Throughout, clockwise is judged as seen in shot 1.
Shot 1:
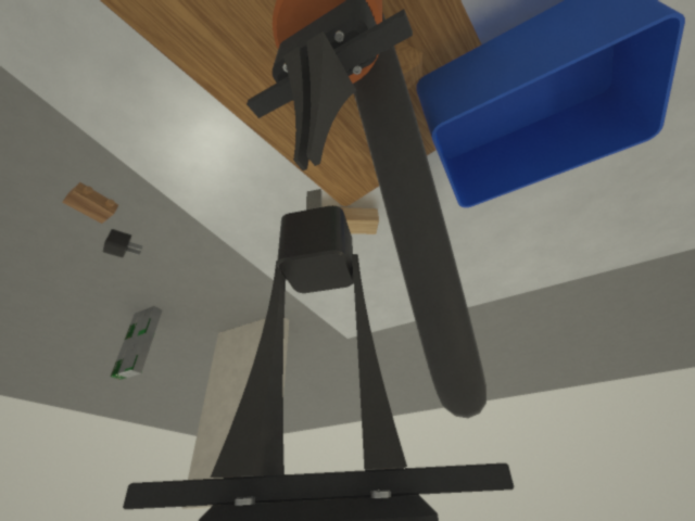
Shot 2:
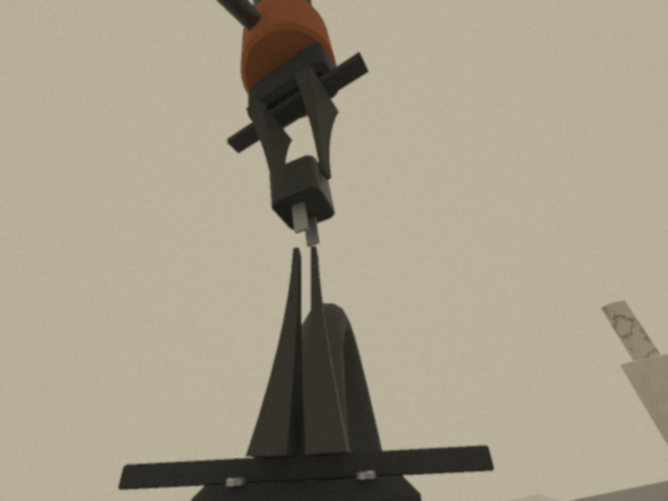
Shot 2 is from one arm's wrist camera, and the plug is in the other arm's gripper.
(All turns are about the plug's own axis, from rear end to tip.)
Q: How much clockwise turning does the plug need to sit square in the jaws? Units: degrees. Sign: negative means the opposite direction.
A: 8
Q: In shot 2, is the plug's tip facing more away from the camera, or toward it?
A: Toward
